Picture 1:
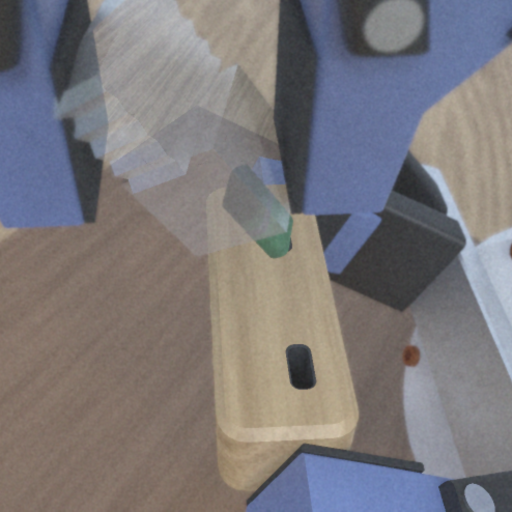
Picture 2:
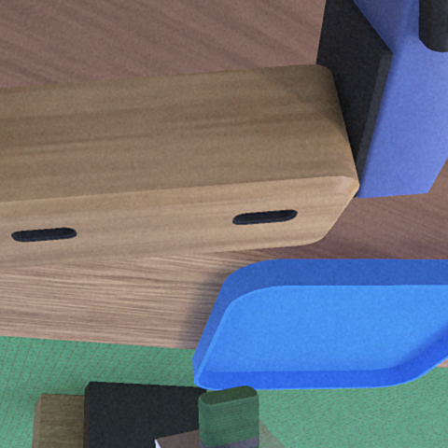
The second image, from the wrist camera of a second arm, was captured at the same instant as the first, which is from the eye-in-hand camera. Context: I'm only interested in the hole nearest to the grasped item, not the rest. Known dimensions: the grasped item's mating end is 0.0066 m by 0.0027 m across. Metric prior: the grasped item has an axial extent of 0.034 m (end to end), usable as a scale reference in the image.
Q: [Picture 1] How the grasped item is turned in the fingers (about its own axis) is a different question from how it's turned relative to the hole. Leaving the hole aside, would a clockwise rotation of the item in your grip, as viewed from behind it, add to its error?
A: Yes

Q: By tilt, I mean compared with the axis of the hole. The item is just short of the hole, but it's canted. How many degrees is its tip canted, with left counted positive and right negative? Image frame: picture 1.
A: -34°

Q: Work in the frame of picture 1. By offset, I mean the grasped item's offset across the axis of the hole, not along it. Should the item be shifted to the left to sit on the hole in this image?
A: No

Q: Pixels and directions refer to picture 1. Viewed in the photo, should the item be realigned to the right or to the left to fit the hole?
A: Right

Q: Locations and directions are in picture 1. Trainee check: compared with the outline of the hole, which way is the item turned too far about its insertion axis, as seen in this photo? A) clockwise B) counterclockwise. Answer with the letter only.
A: A

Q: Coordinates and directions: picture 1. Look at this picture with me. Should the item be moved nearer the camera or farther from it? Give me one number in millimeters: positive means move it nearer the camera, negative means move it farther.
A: +5.7 mm

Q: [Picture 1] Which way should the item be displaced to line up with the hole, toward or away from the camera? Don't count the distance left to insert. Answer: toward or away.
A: toward
